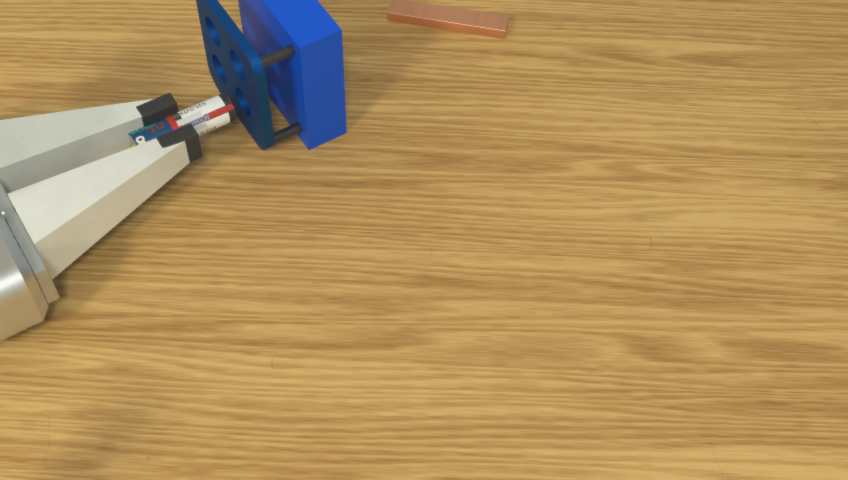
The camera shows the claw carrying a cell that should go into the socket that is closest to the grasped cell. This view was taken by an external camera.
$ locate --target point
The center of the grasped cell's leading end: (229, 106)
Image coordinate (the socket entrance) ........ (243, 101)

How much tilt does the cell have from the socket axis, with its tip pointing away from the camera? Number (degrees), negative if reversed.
0
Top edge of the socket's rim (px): (236, 86)
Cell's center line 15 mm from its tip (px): (201, 118)
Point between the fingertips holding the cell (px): (186, 124)
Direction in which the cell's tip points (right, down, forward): [0.84, -0.43, 0.33]
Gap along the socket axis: 6.9 mm
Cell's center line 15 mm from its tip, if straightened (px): (201, 118)
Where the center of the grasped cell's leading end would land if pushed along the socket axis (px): (242, 100)
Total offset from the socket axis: 0.6 mm
